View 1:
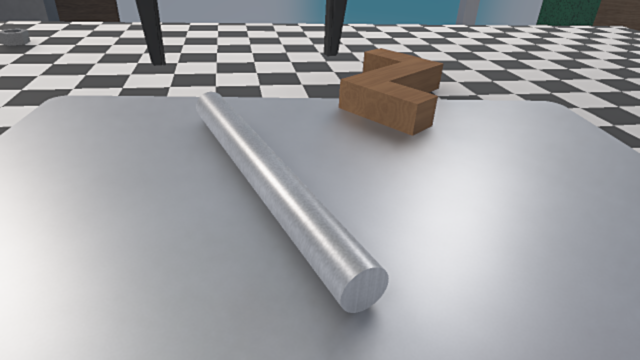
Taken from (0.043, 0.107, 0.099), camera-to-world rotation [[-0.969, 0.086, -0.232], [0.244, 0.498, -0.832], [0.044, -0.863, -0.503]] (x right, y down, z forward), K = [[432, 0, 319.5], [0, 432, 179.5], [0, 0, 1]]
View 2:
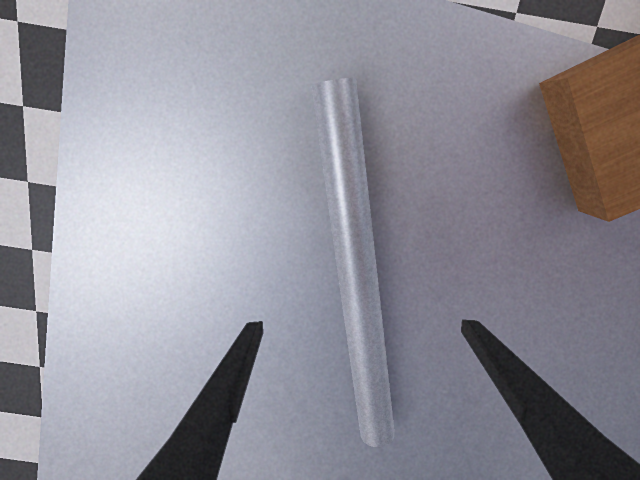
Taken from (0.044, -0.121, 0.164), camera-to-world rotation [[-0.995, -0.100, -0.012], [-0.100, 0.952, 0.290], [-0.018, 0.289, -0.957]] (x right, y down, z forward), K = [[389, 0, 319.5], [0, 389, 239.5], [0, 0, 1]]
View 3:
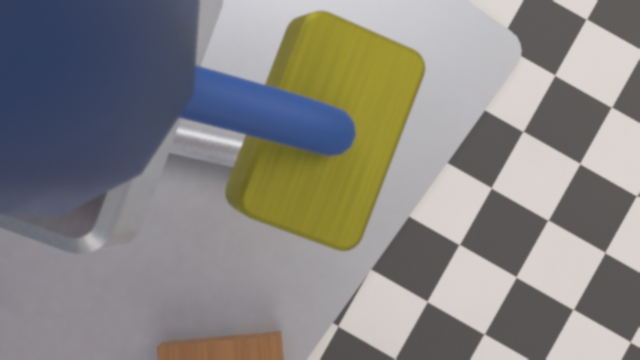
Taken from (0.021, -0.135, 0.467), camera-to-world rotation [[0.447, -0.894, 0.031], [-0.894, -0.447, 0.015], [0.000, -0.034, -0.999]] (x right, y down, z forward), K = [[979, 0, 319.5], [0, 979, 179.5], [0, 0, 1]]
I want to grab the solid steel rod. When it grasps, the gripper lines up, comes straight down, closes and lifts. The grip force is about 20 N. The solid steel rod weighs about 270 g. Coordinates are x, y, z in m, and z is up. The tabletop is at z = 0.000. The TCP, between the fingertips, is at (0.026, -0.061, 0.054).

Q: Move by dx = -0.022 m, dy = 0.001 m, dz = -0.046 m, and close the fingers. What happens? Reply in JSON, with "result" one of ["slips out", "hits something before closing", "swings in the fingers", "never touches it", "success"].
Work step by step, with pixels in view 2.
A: Open fingertips: (331, 280) and (476, 279)
Their height above the table: 0.008 m
Way in: clear.
The fingers overlap it by 0.008 m from their tips.
Width at the pads: 0.016 m
Once gripped, the pads press on it head-on.
Weight: about 270 g
Center of mass: (358, 281), 0.001 m horizontally from the middle of where it's gripped
The pads can hold that.
Answer: {"result": "success"}

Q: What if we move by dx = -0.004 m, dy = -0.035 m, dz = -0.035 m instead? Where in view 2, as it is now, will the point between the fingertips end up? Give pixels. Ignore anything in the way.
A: (376, 196)

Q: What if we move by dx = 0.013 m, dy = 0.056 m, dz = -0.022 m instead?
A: (307, 418)

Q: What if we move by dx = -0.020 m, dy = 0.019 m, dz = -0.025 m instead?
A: (400, 341)

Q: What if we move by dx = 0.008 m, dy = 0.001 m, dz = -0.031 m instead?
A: (333, 285)

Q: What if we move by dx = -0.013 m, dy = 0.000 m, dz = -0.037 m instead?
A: (386, 284)

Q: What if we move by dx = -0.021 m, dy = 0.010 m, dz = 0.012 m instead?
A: (432, 383)
